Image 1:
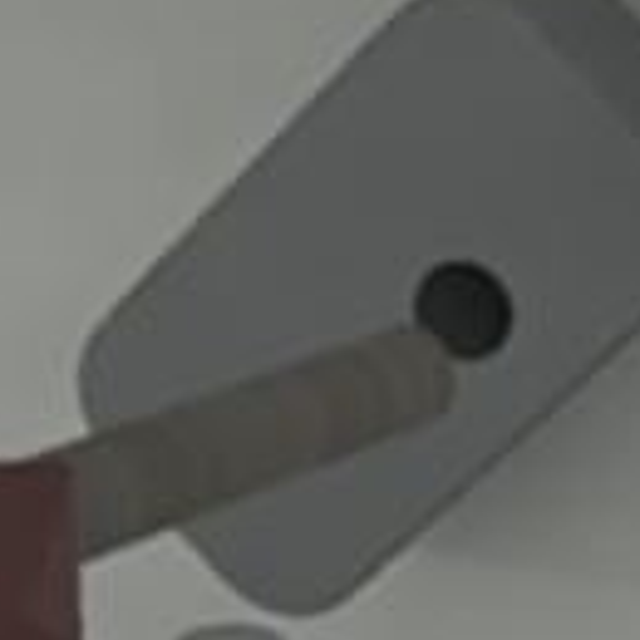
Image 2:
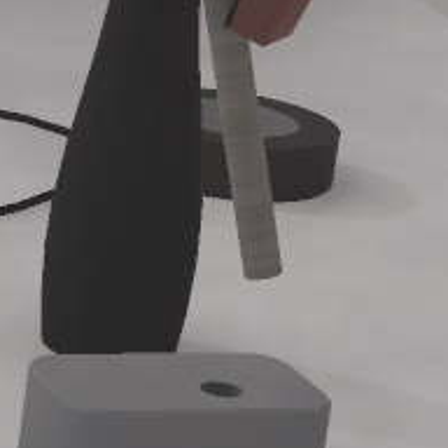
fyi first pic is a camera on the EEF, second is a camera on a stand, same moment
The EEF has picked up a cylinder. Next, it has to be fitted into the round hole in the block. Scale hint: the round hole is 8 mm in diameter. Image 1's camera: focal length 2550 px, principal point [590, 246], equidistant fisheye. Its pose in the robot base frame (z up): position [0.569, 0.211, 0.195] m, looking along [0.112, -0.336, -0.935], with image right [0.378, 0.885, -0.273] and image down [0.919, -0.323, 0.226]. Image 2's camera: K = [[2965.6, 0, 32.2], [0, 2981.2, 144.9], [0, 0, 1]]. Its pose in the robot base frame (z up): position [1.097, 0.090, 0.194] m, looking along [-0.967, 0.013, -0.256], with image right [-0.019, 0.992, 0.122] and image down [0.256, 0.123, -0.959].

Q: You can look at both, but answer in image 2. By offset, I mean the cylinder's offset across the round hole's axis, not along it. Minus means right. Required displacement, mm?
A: 4.4 mm

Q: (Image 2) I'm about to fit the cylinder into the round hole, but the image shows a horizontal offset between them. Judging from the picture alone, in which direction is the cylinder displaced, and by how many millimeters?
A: Right, 4.4 mm.

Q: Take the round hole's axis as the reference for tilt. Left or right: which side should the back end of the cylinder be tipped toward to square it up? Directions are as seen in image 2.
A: Right

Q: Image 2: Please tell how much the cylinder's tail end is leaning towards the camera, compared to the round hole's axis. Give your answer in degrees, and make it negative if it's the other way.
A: -6
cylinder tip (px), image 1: [416, 372]
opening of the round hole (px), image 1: [463, 311]
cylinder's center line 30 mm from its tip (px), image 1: [105, 491]
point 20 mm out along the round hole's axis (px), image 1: [370, 384]
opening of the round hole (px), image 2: [221, 389]
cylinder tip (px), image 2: [263, 276]
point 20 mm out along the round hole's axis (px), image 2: [237, 283]
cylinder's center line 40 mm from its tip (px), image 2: [231, 54]
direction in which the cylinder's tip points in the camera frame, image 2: [0.15, 0.98, 0.13]
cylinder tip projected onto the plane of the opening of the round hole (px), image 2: [246, 392]
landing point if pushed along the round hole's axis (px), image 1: [515, 292]

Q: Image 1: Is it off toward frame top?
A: Yes

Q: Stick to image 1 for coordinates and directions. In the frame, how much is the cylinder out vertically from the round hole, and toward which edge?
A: 1.7 mm, toward the top edge
